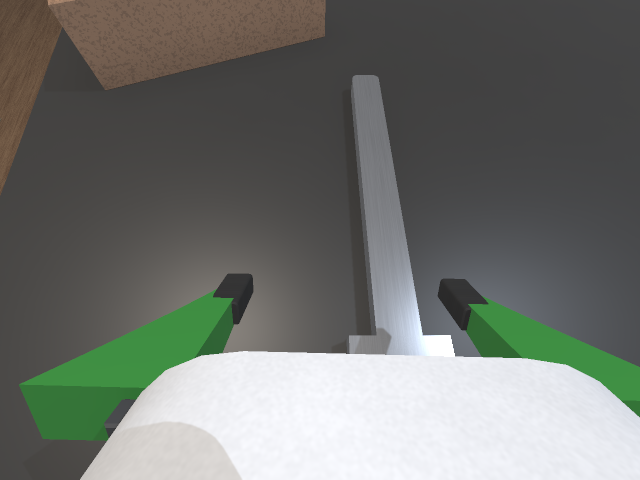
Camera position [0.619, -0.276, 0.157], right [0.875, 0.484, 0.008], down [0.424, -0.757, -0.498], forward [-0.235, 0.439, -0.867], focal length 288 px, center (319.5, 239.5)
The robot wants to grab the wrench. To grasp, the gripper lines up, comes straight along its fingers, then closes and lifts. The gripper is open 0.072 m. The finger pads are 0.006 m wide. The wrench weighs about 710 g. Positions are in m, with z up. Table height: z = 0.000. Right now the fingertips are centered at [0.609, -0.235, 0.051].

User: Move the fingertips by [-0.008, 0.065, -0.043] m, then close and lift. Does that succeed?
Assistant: Yes

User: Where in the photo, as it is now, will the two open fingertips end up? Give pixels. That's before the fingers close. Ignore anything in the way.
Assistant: [316, 217] and [431, 219]

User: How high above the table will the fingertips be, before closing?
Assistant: 0.009 m

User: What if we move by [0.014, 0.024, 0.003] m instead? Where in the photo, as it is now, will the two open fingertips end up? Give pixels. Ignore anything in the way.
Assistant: [314, 246] and [492, 251]
